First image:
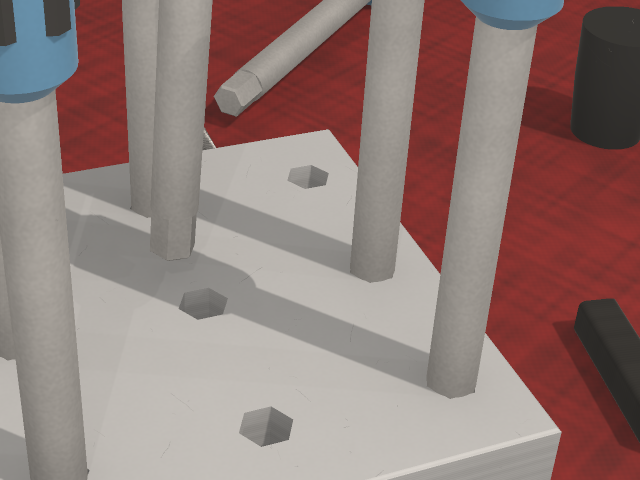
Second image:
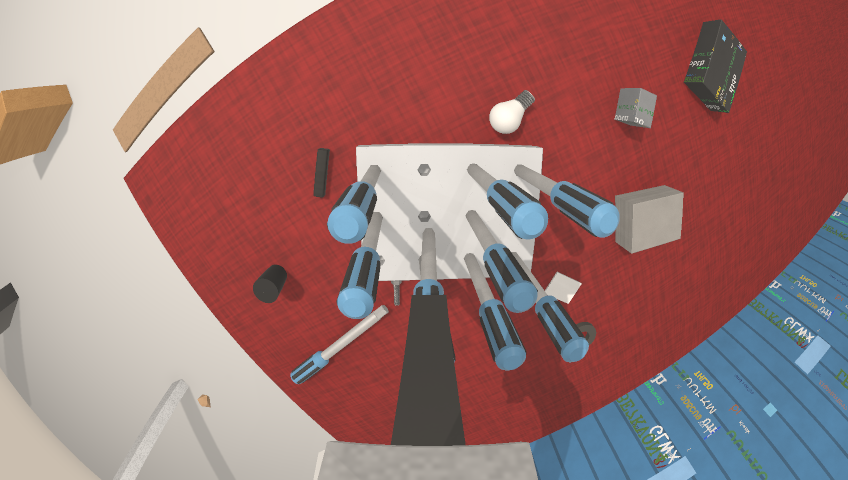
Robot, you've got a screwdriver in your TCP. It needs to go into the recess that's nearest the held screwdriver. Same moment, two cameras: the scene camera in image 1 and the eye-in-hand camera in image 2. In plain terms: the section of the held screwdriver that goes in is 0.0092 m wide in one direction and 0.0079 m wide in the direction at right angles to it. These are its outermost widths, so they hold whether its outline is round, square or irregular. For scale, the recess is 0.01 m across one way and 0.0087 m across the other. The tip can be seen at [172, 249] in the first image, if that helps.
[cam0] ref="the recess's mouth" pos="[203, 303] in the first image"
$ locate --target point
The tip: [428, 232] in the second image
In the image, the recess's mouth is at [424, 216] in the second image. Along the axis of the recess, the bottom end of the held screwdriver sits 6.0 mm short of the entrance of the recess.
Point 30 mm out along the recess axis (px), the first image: [202, 173]
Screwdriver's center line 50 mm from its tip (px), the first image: [185, 15]
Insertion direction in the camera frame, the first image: [-0.05, 0.81, 0.59]
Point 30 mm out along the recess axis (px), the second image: [426, 230]
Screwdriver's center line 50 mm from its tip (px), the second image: [428, 261]
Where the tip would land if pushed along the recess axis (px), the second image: [428, 230]
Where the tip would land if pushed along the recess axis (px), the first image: [172, 273]

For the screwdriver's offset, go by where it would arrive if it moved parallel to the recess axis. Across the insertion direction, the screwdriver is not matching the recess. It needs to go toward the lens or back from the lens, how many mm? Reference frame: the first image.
Toward the lens, 9.5 mm.

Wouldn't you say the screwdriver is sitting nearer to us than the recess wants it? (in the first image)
No

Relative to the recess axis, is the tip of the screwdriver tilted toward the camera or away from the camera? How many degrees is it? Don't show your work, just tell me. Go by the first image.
Toward, 1°

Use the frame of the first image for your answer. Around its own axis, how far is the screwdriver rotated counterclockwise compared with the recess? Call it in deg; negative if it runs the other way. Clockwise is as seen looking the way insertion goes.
0

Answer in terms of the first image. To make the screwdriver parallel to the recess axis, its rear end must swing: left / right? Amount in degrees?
Left, 4°
